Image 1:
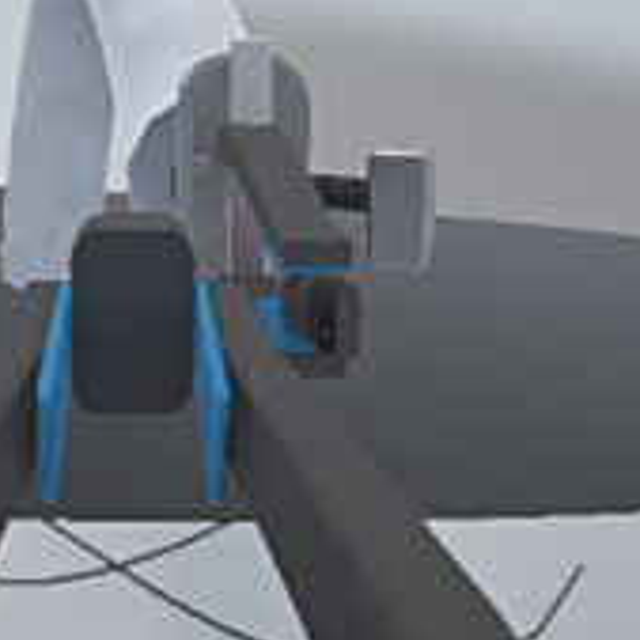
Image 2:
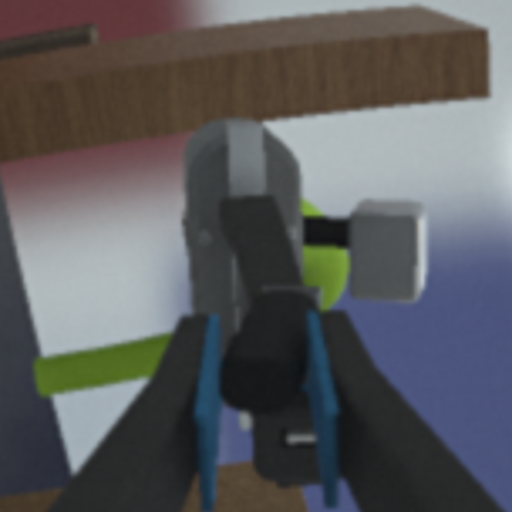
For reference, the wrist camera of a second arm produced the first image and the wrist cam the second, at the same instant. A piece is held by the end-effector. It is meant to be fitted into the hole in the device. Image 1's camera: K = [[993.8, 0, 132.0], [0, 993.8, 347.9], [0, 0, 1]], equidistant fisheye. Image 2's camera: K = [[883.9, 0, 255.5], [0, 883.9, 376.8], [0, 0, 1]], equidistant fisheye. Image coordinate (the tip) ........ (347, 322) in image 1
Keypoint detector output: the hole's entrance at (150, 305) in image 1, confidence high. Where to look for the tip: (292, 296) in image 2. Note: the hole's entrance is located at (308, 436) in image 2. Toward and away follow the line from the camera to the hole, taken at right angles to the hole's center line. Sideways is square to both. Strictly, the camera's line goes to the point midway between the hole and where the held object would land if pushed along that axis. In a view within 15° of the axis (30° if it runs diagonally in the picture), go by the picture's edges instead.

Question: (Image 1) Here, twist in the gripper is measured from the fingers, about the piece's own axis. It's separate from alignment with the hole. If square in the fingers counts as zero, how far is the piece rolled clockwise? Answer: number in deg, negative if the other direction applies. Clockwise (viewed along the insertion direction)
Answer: 0
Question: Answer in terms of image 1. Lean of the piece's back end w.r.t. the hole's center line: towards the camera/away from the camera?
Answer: away
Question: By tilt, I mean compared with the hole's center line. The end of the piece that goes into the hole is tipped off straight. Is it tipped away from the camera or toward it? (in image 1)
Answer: toward
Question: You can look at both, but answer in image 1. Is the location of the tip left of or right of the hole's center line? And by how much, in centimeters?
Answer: right, 2.85 cm
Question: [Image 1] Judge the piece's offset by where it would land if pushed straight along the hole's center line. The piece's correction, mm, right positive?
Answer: -28.5 mm
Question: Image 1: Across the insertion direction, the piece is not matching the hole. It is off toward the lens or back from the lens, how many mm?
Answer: Back from the lens, 17.3 mm.
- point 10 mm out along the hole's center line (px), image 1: (149, 292)
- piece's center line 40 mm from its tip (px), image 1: (307, 304)
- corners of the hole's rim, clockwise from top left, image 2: (280, 428), (336, 426), (336, 445), (281, 447)
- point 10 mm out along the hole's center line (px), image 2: (311, 457)
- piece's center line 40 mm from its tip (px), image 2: (263, 368)
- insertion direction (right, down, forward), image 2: [0.00, -0.39, 0.92]
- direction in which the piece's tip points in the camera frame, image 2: [0.16, -0.38, 0.91]
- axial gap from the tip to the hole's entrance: 0.11 cm
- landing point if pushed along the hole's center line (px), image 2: (292, 294)
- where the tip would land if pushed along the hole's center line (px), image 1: (348, 324)
